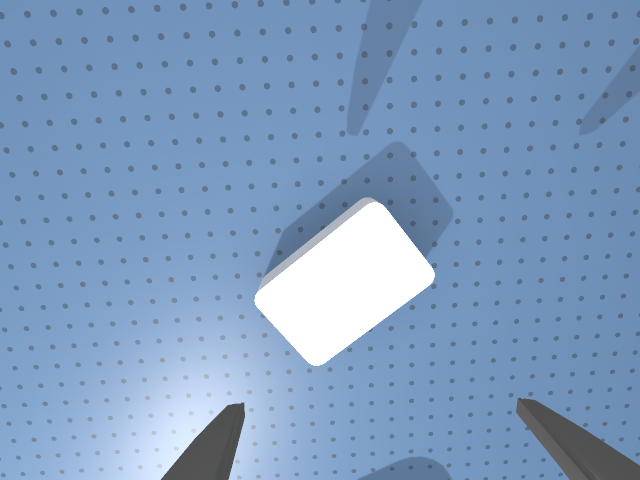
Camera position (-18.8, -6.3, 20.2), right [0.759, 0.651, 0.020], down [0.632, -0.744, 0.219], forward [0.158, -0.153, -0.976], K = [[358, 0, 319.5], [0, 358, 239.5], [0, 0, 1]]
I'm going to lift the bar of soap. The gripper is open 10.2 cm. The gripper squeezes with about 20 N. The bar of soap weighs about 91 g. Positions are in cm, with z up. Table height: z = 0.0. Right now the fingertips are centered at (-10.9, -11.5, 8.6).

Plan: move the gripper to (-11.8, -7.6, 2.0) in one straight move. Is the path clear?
No.
